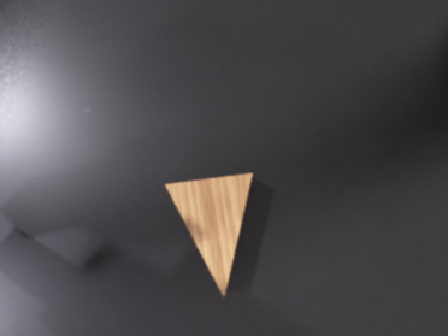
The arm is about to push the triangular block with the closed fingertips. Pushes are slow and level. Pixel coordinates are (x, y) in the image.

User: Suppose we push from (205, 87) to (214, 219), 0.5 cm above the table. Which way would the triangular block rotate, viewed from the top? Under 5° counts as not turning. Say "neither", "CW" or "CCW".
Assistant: neither
